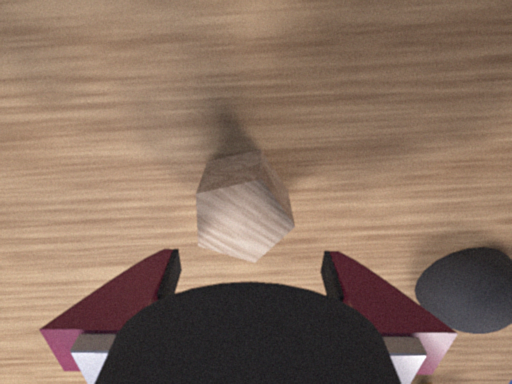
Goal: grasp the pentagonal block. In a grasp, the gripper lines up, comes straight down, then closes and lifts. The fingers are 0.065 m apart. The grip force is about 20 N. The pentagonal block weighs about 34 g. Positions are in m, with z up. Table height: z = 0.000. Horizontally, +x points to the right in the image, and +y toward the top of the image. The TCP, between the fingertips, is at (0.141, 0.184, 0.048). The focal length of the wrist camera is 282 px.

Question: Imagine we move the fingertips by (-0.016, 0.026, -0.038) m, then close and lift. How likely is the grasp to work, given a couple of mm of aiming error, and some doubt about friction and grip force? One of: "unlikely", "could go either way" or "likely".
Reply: could go either way

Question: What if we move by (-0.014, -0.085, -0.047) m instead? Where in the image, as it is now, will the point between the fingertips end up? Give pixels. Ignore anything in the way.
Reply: (234, 298)
